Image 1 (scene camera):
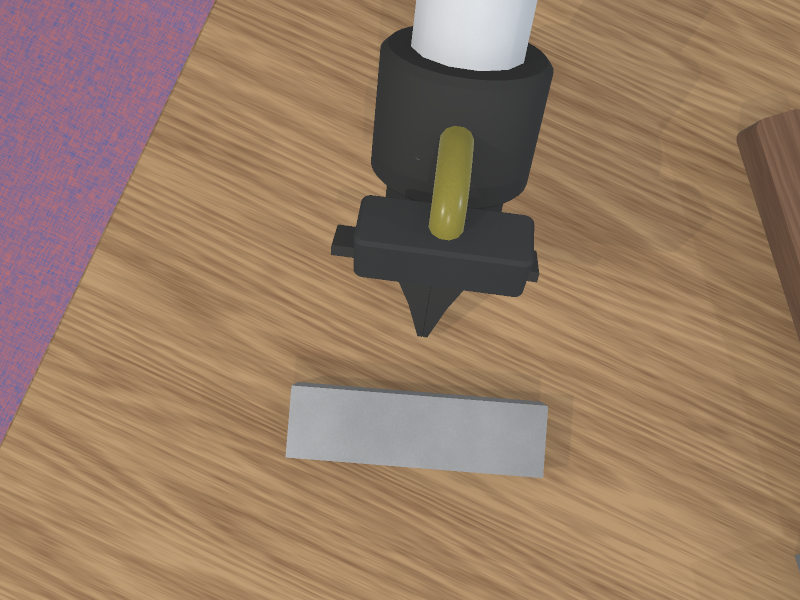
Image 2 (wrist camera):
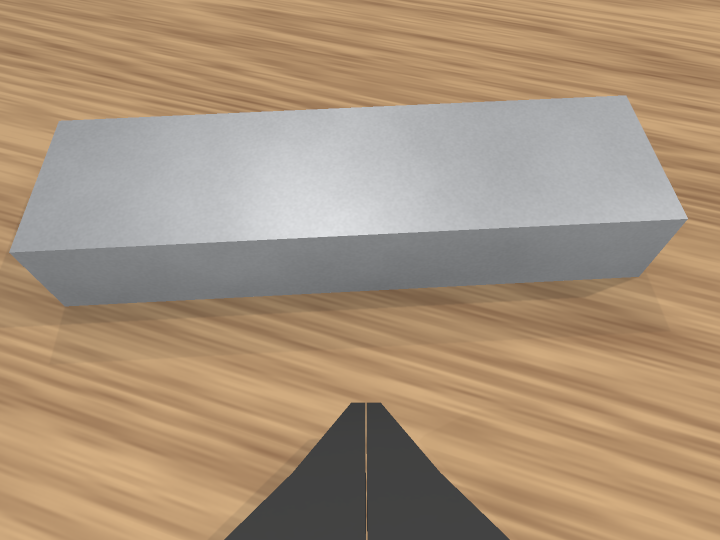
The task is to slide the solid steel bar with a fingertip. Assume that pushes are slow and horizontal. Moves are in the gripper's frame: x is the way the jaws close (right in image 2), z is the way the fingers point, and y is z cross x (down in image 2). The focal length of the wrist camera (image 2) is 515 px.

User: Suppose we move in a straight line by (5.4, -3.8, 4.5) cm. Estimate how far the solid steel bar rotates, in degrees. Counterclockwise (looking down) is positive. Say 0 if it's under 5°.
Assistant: 15

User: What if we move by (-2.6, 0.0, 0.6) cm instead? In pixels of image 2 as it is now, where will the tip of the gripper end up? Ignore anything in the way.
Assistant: (238, 403)

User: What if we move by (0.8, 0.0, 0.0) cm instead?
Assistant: (407, 419)

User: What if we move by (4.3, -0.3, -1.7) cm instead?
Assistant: (642, 461)
